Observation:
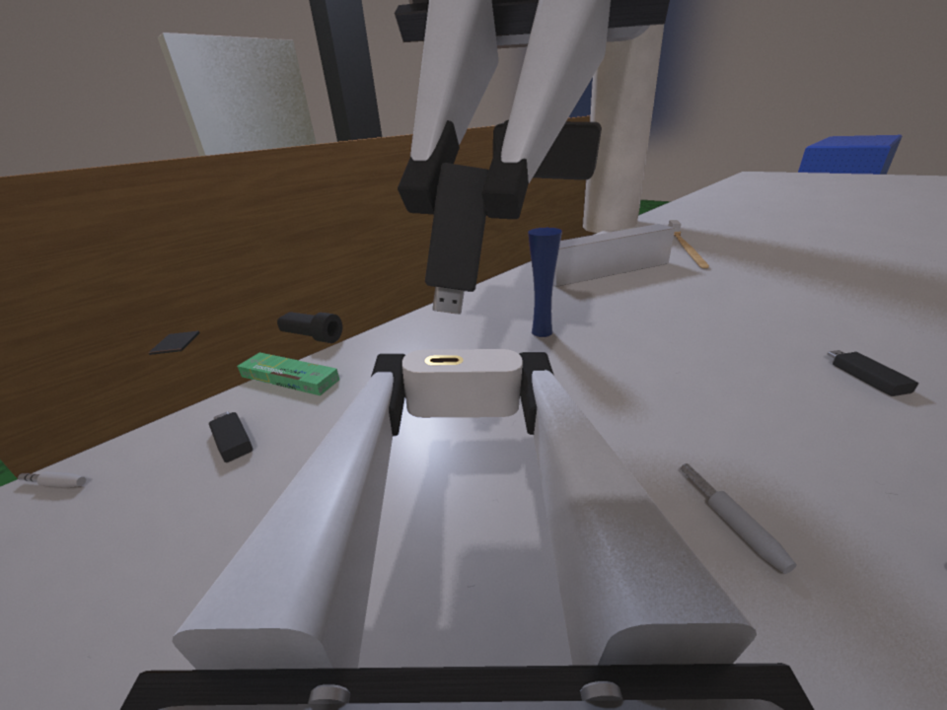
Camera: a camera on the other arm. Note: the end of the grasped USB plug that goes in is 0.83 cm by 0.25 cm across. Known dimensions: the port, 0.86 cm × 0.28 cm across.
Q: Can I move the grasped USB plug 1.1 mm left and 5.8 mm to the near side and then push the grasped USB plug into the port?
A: Not yet. Tilt the grasped USB plug's rear end 10 degrees left and 26 degrees to the near side, pivoting on its tip. Then make that move, and push it straight in.
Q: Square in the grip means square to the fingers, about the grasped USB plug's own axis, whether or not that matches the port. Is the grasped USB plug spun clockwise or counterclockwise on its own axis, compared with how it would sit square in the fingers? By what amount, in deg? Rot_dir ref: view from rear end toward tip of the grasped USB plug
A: 18 degrees counterclockwise
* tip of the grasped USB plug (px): (446, 312)
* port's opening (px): (444, 360)
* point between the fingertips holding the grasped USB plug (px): (457, 204)
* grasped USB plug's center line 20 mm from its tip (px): (456, 241)
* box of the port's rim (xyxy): [429, 357, 458, 362]
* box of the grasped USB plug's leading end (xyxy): [432, 310, 460, 314]
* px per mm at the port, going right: 3.5
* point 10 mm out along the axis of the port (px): (443, 329)
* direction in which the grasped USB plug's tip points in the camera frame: [-0.14, 0.99, 0.08]
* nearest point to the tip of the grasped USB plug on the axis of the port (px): (442, 321)
